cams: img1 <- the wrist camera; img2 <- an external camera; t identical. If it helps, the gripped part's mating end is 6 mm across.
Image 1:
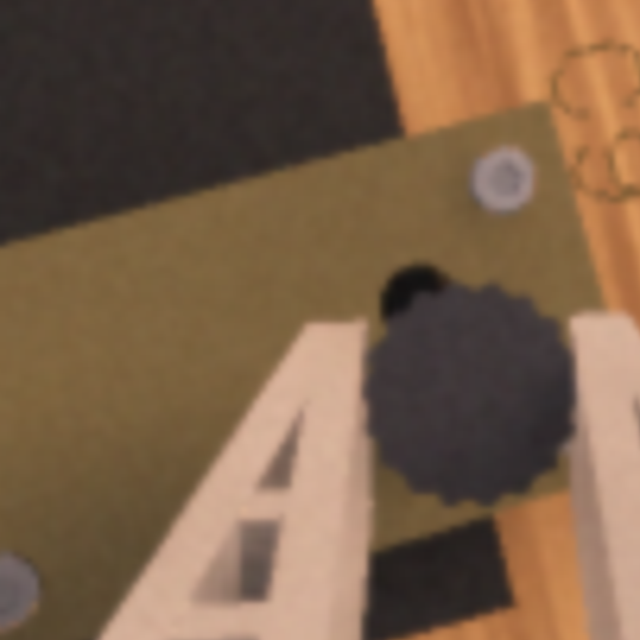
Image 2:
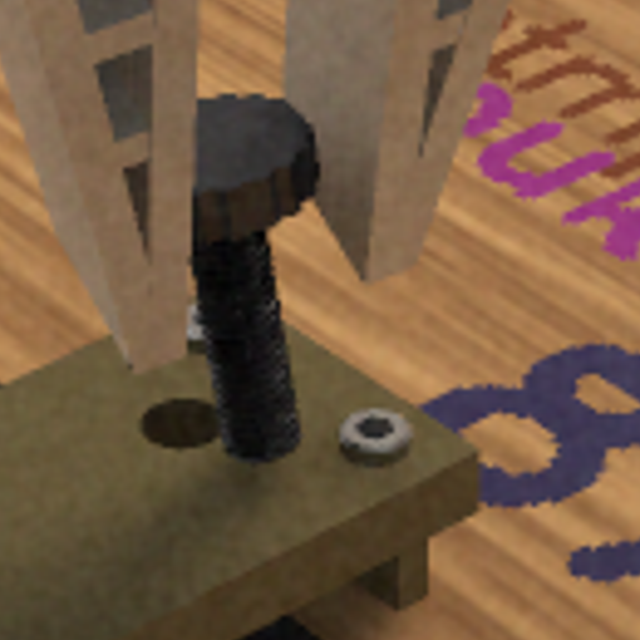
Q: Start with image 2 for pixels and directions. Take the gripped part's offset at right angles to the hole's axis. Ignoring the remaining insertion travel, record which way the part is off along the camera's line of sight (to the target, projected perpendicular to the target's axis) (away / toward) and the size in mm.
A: Toward, 5.9 mm

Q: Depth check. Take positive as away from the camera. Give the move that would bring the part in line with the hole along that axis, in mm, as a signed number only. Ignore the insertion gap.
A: +5.9

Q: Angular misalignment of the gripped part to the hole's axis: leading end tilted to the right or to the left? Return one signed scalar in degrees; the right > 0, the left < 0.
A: 7

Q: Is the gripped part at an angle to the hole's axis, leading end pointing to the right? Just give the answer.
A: Yes

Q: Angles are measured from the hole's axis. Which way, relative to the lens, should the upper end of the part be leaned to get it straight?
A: Toward the lens

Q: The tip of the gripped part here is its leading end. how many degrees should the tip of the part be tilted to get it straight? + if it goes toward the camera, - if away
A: -3°
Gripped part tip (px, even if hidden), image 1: (464, 405)
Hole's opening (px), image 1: (420, 305)
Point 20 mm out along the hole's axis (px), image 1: (445, 309)
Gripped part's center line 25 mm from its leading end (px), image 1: (471, 393)
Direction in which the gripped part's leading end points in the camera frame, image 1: [-0.07, 0.25, 0.97]
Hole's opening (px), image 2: (182, 423)
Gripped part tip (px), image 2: (262, 443)
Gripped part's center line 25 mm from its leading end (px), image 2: (211, 148)
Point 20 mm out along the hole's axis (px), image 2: (172, 200)
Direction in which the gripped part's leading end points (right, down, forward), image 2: [0.21, 0.81, 0.54]
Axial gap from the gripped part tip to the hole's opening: 2.2 mm
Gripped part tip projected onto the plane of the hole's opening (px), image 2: (263, 466)
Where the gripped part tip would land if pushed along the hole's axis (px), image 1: (461, 403)

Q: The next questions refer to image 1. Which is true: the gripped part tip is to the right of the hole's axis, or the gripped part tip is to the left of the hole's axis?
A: Right
